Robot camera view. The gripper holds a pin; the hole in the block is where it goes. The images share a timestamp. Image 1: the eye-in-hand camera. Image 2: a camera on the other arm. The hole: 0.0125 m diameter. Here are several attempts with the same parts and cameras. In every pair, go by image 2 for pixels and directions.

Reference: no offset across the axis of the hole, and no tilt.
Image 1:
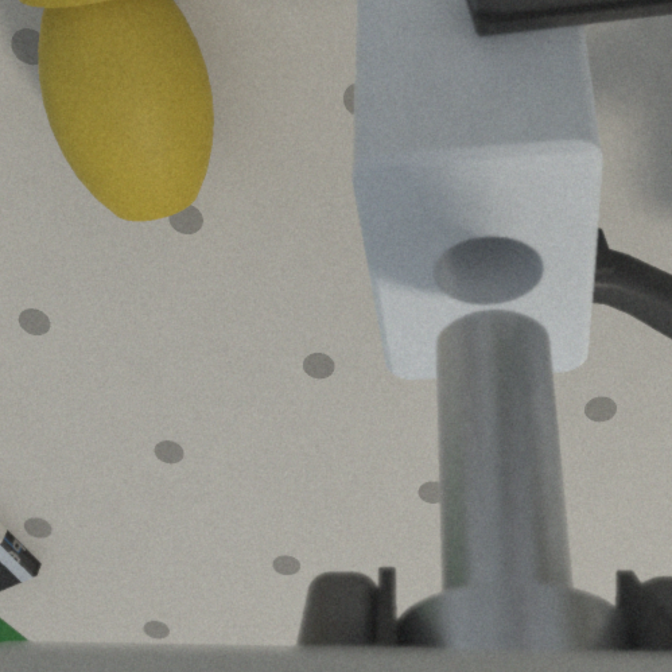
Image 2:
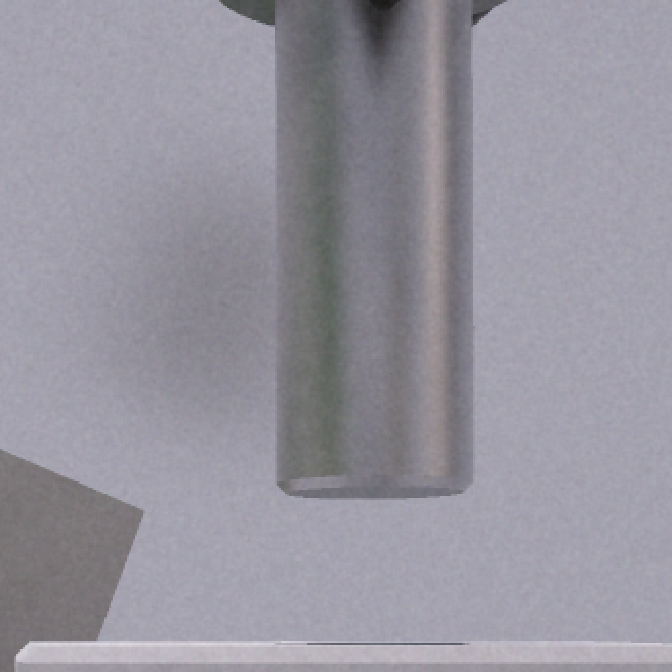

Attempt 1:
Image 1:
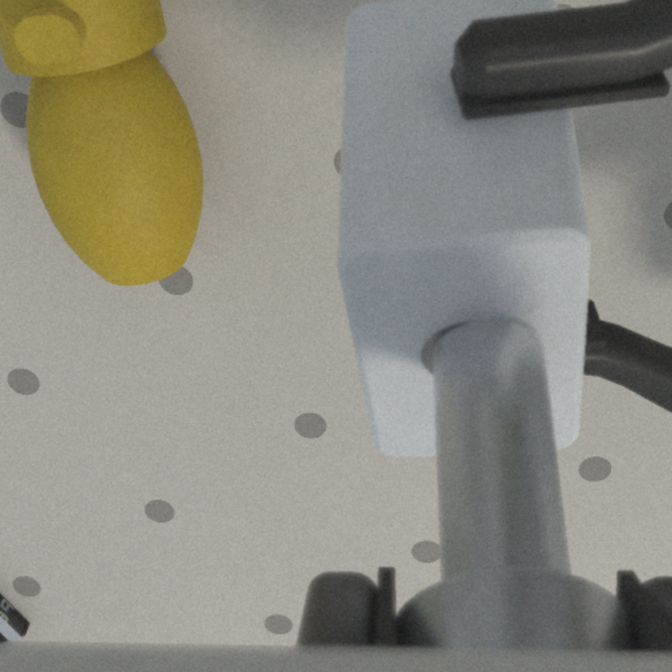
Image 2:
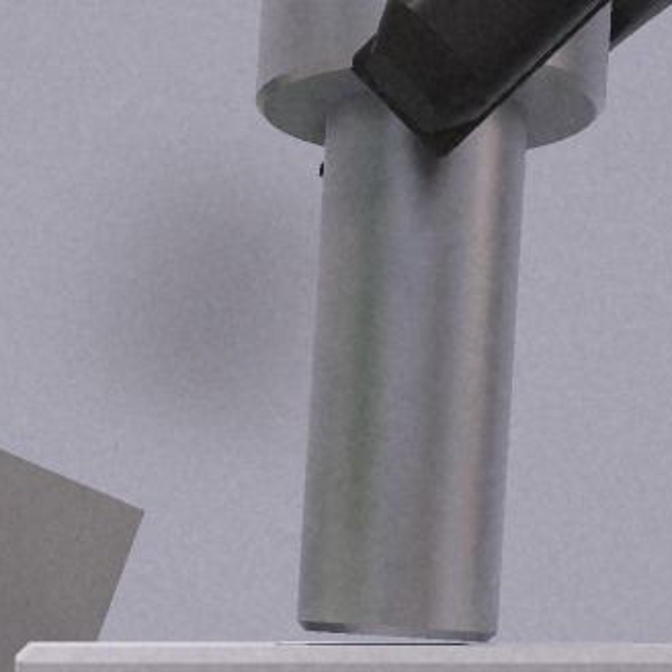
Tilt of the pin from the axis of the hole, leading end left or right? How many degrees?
Left, 4°

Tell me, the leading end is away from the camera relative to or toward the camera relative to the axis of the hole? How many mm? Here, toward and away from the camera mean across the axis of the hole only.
Toward, 1.0 mm

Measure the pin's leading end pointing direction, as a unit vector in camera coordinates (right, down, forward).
[-0.06, 1.00, -0.01]

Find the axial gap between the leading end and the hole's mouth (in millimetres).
0.5 mm

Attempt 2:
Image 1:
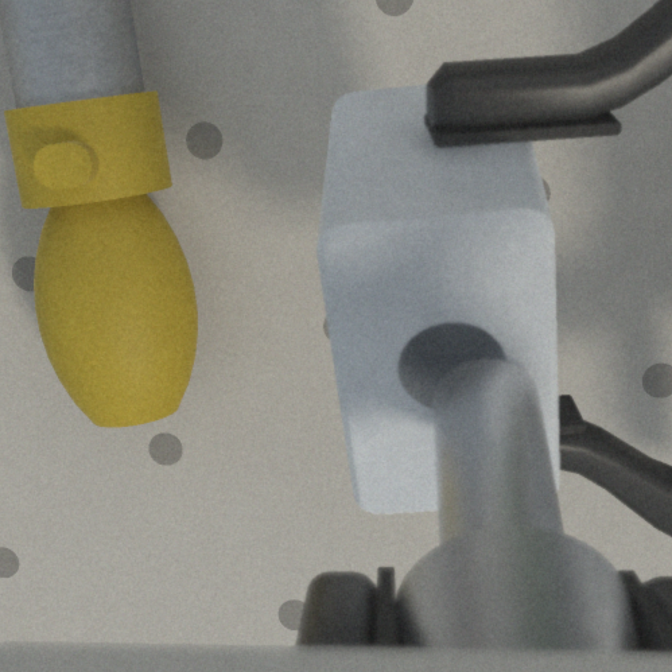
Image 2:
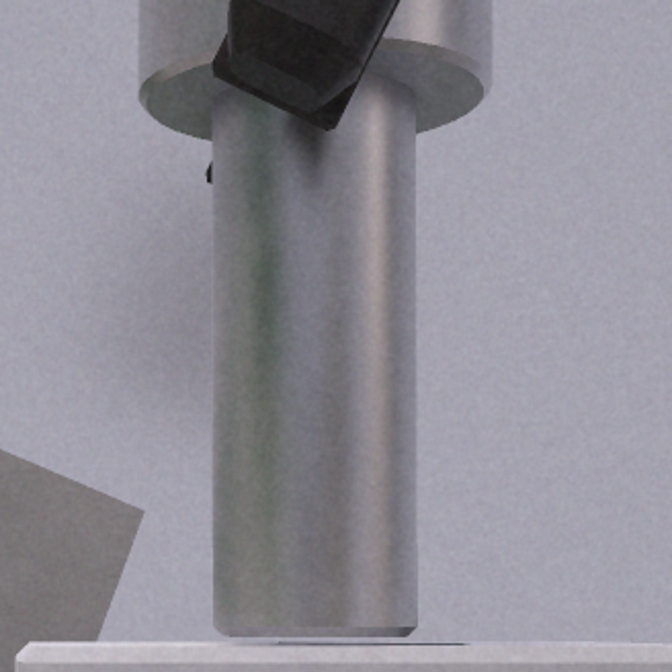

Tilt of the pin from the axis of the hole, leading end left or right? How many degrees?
0°

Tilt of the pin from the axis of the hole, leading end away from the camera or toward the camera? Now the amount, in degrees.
0°

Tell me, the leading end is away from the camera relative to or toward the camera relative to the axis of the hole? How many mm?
Toward, 4.3 mm

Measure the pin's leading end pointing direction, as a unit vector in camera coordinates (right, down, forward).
[0.00, 1.00, -0.02]

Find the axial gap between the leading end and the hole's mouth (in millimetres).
0.5 mm

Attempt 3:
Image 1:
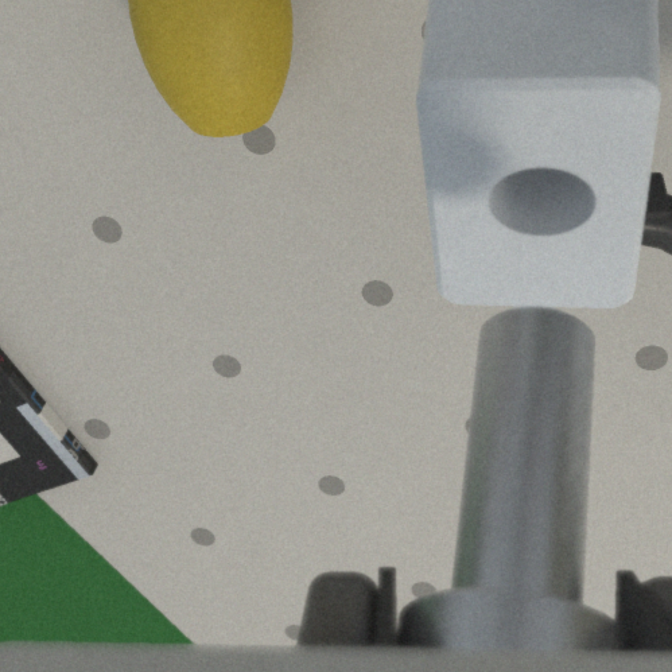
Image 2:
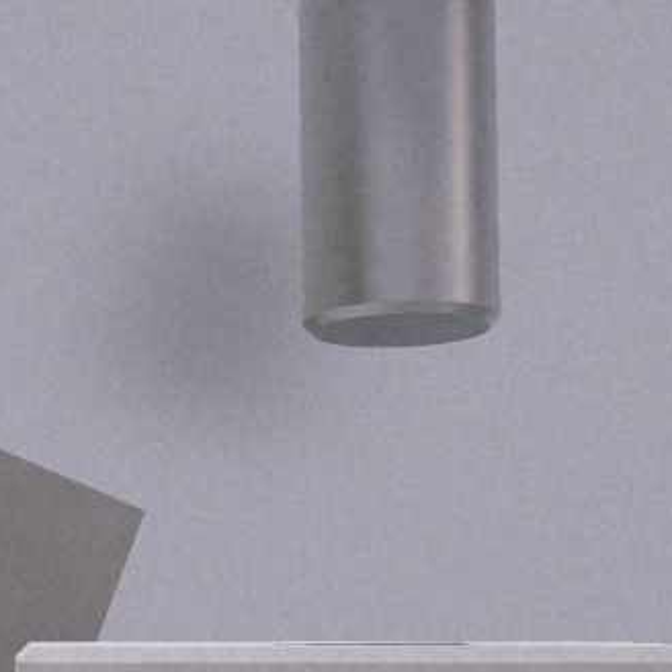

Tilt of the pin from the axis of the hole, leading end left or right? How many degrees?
Right, 1°

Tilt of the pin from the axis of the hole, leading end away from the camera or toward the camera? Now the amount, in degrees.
Toward, 2°

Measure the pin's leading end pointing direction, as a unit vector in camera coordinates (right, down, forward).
[0.01, 1.00, -0.05]

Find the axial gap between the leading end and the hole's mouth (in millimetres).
19.6 mm

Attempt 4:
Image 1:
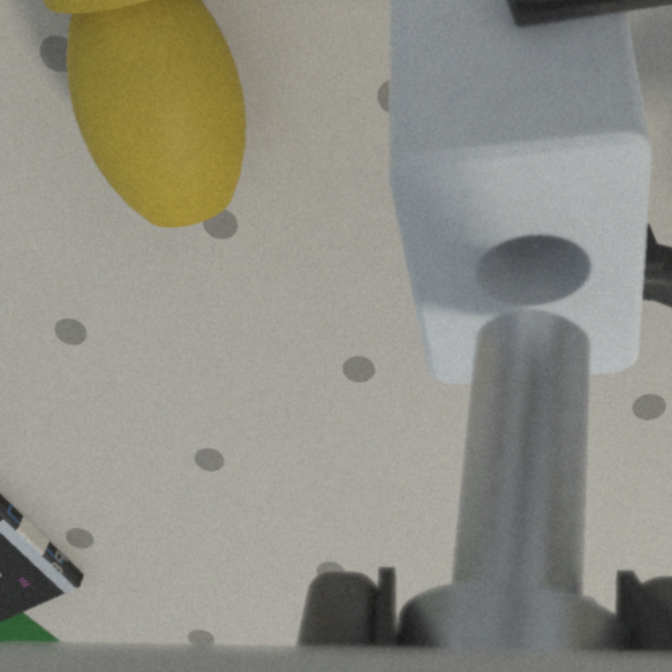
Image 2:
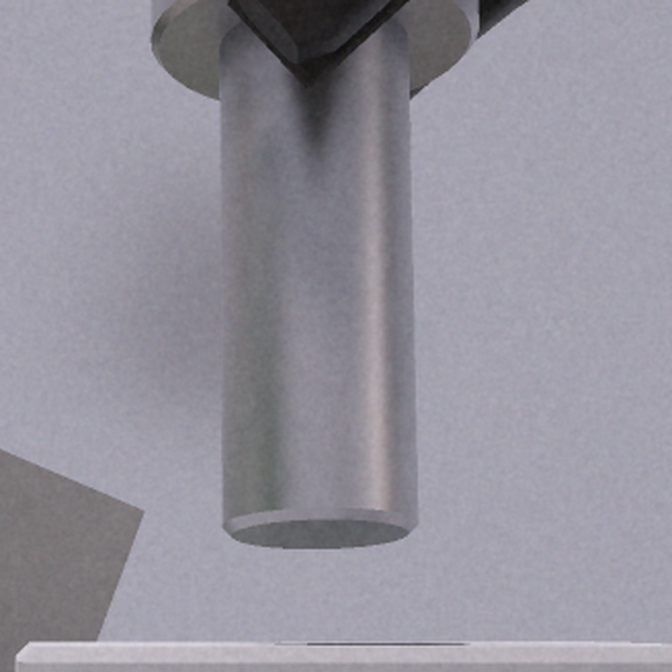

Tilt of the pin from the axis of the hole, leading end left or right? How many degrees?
Right, 1°

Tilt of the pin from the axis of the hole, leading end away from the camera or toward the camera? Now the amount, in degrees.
Toward, 7°

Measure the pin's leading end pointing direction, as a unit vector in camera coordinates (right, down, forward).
[0.00, 0.99, -0.14]

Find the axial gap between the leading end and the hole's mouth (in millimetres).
6.8 mm
